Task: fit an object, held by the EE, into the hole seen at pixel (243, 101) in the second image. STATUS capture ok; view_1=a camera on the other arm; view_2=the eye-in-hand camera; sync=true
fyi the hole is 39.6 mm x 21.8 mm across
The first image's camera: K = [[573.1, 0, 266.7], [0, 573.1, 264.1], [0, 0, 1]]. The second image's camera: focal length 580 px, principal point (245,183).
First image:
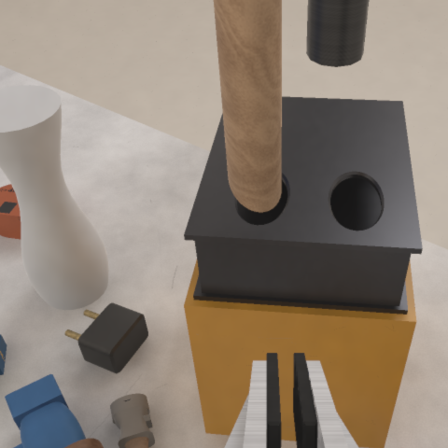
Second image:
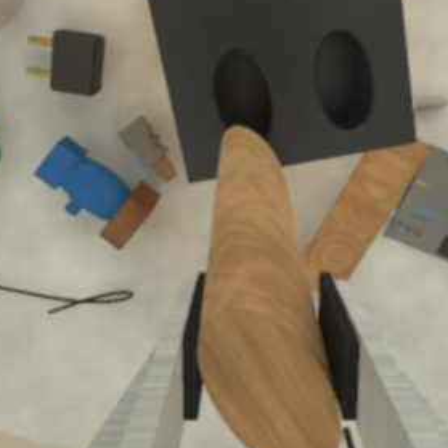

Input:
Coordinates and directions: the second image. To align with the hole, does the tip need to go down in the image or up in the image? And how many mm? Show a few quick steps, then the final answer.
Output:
Tip at (254,171), hole at (243,101)
Gap along the axis ≈ 23.5 mm
Pushed straight in, it lands at (253,155)
Its miss has a component of 54.4 px down in the image
Scale that way ≈ 2.45 px/mm
Offset = 54.4 / 2.45 = 22.2 mm
So: Up, 22.2 mm
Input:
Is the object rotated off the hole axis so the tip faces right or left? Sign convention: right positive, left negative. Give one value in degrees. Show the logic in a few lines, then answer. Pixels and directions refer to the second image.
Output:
Tip at (254,171)
50 mm back along its center line: (258,224)
If it were straight, that would be at (256,218)
The difference has a component of 1.6 px right
At about 3.5 px/mm, that's 1.6 / 3.5 = 0.5 mm
Its tail end leans asin(0.5 / 50) = 1° that way, so its tip points left
So: -1
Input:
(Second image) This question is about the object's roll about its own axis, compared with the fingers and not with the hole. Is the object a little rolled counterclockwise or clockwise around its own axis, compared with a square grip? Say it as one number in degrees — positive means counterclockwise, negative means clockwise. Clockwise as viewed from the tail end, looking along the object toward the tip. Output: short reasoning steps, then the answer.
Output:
Across its tip, its midline runs from (231,182) to (277,159)
Square in the fingers, that would run from (228,171) to (280,171)
So it's rolled about 28° counterclockwise
So: 28
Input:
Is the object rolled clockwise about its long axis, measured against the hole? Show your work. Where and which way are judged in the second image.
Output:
Across its tip, its midline runs from (231,182) to (277,159)
Matched to the hole, that would run from (228,175) to (280,166)
So it's rolled about 17° counterclockwise
So: No
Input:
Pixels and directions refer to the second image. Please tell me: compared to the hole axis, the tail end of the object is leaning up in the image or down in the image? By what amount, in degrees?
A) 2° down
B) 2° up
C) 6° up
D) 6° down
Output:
A
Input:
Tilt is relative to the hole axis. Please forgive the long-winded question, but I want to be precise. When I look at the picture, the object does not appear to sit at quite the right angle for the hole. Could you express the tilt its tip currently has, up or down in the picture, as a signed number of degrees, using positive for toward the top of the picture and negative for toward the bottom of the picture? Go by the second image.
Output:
+2°
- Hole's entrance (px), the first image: (262,194)
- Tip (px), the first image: (254,180)
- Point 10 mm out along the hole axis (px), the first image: (262,175)
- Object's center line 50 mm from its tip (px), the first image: (249,54)
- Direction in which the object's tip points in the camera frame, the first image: [0.02, 0.69, 0.72]
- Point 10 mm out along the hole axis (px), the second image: (243,105)
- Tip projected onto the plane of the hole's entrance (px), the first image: (256,227)
